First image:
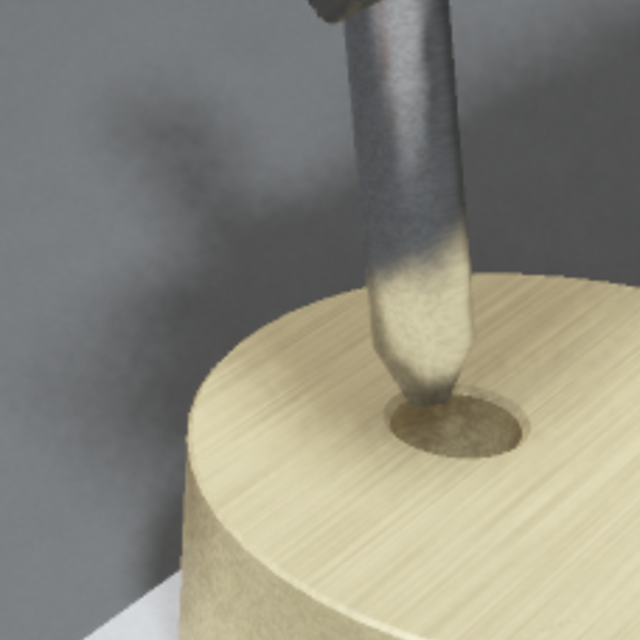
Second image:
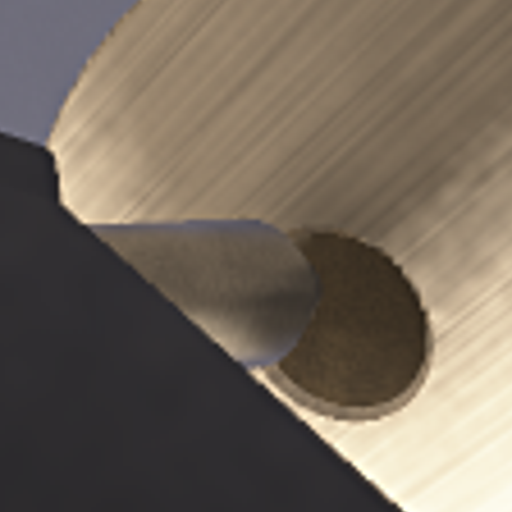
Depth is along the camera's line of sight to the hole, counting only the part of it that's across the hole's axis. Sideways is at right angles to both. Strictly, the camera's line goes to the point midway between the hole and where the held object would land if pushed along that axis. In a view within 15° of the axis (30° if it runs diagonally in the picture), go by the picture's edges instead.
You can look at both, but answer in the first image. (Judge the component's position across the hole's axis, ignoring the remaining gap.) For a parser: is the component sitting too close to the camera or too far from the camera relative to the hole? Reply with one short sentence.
It is too far from the camera.
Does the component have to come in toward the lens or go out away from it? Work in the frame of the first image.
in
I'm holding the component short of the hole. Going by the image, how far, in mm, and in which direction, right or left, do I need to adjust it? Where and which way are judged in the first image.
2.7 mm, right
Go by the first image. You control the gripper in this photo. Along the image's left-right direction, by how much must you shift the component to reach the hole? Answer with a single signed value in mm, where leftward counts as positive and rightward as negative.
-2.7 mm
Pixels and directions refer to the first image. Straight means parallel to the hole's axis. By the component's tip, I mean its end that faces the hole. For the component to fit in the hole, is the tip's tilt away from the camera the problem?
No
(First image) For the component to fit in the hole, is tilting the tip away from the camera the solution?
Yes
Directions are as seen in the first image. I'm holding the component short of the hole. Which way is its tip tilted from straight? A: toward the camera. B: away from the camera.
A
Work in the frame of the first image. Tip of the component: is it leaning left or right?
Right.
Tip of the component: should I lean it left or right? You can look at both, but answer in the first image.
Left.
